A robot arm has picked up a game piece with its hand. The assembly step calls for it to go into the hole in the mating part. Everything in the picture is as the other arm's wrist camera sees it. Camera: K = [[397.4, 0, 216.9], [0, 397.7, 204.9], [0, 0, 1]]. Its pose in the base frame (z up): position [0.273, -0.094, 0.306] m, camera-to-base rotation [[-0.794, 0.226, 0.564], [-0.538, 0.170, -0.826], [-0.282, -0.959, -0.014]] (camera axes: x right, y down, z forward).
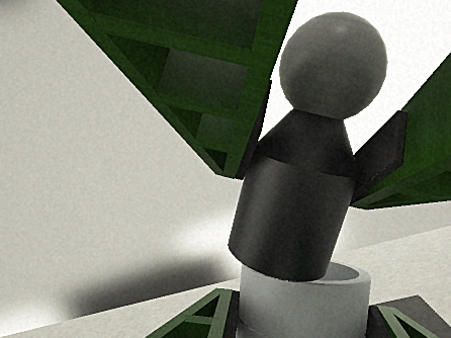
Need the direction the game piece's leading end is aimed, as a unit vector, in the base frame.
[0.55, 0.03, -0.83]

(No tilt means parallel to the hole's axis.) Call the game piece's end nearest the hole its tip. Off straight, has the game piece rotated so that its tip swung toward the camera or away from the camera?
Away from the camera

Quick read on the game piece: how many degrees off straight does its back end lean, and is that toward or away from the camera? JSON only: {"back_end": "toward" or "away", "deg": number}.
{"back_end": "toward", "deg": 11}

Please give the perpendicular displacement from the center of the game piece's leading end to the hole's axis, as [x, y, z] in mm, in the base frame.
[0.0, -17.5, -2.8]

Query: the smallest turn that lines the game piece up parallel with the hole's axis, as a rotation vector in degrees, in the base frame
[5, 14, 4]

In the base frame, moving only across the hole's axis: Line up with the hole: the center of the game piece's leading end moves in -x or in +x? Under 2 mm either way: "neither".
neither

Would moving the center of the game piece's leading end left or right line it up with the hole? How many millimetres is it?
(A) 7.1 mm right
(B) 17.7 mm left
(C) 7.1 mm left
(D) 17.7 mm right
A

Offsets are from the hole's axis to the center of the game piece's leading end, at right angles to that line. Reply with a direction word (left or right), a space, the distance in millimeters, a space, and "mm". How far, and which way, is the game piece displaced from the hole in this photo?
left 7.1 mm

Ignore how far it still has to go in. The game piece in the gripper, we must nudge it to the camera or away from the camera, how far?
Away from the camera, 16.2 mm.

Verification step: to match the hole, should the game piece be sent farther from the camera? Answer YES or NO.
YES

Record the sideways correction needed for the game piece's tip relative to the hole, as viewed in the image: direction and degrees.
Right, 11°

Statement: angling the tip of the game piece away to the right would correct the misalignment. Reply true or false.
true

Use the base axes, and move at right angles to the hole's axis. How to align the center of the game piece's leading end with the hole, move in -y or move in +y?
-y

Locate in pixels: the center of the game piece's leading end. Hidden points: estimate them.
[275, 257]

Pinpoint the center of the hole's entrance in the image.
[304, 266]

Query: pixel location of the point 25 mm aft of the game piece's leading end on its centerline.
[307, 151]

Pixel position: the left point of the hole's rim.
[252, 261]

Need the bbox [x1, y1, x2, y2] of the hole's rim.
[253, 255, 358, 280]

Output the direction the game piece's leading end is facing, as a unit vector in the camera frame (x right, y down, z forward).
[-0.22, 0.93, 0.30]

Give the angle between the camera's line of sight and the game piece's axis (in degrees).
68

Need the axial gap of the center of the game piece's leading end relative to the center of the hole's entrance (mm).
4.9

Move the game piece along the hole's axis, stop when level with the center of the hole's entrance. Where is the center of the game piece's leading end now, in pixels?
[274, 277]

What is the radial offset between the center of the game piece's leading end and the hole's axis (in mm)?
17.7

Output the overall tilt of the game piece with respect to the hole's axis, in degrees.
16
